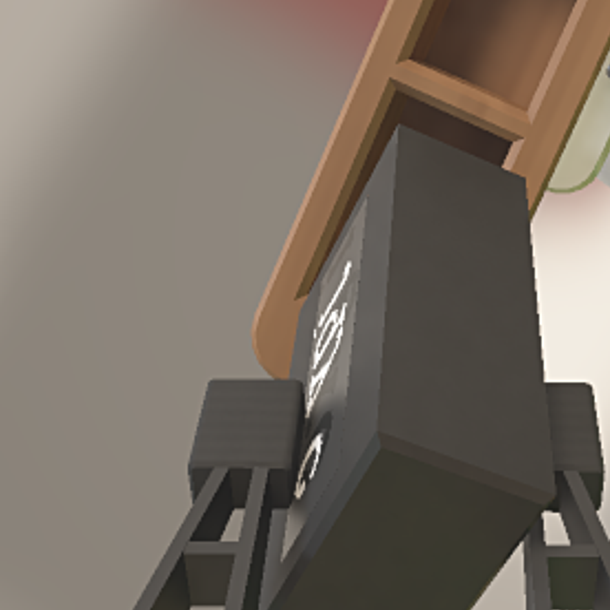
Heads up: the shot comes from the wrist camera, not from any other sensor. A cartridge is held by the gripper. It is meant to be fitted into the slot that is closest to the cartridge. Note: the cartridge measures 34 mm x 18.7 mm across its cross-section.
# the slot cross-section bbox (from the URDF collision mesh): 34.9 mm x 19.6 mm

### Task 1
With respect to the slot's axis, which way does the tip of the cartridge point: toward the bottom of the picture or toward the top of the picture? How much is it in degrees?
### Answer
up, 27 deg

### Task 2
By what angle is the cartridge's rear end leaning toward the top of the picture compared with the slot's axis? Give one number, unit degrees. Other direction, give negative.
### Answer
-27

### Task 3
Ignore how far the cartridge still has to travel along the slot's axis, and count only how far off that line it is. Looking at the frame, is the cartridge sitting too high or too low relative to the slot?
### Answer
Too low

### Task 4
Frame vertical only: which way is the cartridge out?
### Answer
Toward the bottom

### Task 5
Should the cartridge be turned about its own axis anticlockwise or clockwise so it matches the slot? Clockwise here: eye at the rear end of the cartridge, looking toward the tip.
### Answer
anticlockwise

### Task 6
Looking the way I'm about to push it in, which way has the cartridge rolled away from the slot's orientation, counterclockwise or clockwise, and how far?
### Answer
Clockwise, 3°.

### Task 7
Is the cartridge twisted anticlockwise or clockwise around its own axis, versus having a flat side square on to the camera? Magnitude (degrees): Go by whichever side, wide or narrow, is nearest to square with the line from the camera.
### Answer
clockwise, 23 deg

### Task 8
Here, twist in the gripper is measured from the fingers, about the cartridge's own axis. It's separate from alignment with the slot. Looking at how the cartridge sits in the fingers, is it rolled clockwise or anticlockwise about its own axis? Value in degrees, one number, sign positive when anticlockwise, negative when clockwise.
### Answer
-25

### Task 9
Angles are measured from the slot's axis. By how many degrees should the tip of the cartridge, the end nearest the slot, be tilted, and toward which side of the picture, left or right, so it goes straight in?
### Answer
5° to the right

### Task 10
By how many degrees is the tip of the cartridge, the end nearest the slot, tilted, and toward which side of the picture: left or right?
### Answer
5° to the left
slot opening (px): x=407, y=220
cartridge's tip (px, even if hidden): x=408, y=243
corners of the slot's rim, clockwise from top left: x=394, y=89, x=512, y=142, x=420, y=349, x=305, y=296
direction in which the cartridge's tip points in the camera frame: [0.00, -0.55, 0.83]

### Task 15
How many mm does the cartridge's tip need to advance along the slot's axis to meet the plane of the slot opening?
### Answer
Unclear when looking along the axis: probably 7 to 28 mm. A look from the side would help.
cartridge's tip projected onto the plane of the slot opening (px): x=422, y=229
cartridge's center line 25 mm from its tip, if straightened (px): x=382, y=269
